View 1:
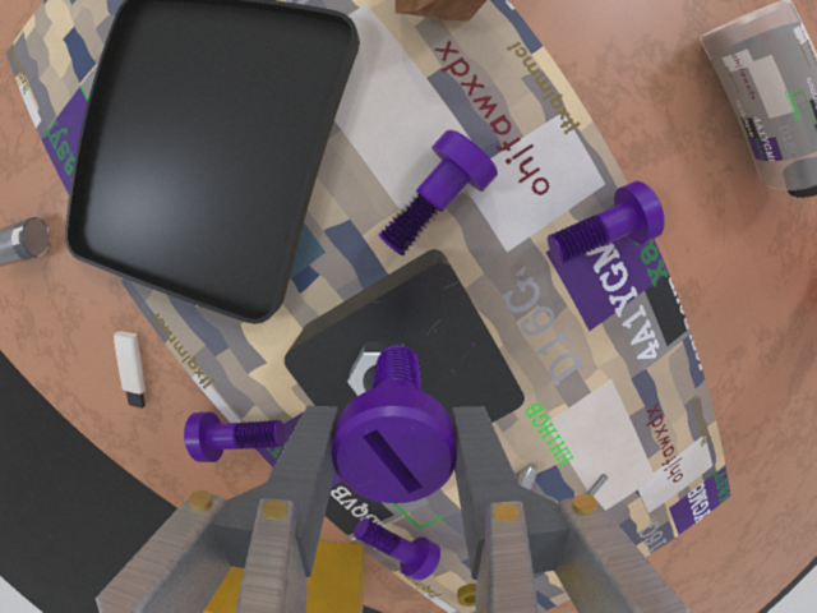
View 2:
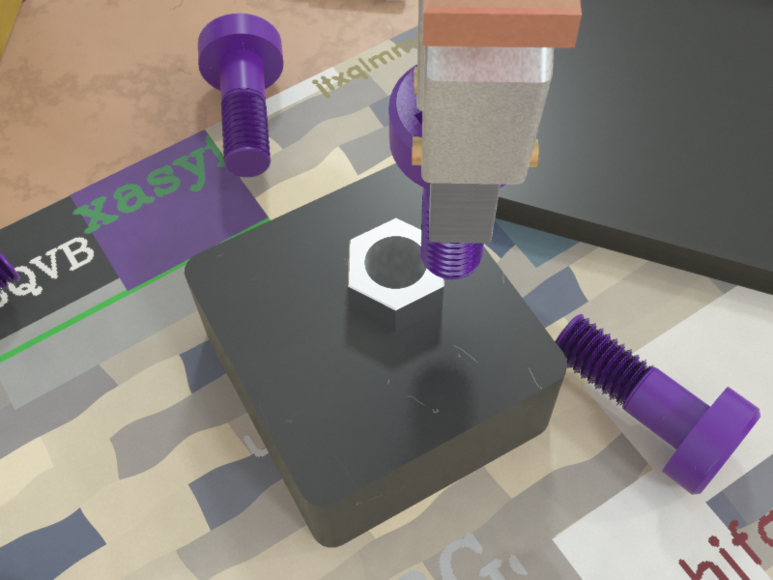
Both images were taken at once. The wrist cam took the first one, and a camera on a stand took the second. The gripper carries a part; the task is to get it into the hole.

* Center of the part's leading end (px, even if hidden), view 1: [397, 364]
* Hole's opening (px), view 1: [383, 382]
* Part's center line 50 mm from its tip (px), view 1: [394, 446]
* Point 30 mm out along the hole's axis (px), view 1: [379, 422]
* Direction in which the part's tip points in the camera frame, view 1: [0.00, -0.26, 0.97]
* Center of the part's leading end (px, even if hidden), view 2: [451, 254]
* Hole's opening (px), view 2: [395, 262]
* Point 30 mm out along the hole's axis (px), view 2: [395, 195]
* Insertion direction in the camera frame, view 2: [0.01, 0.51, 0.86]
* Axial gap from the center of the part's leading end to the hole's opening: 13.6 mm
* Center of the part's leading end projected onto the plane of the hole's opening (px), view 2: [448, 282]
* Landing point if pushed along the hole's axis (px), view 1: [398, 349]
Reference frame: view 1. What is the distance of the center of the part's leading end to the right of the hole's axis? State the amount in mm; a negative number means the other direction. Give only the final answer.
4.9
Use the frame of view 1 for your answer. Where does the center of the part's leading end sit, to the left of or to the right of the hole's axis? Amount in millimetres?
Right, 4.9 mm
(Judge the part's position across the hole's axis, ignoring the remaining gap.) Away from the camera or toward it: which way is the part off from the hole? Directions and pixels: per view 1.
toward
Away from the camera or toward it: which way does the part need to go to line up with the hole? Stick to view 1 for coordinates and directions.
away
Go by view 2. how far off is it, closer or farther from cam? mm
closer, 5.9 mm
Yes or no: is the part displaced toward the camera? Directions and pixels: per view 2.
Yes
